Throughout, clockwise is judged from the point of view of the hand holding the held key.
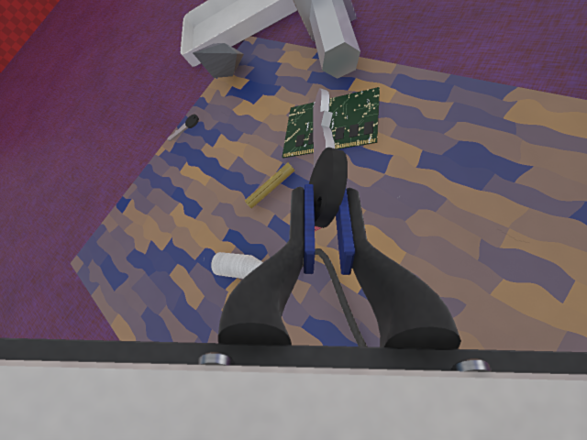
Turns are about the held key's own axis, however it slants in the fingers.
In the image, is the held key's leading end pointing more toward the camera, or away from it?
away
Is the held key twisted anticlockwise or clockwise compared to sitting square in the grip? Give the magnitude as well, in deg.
clockwise, 17.6°
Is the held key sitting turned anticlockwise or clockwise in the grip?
clockwise
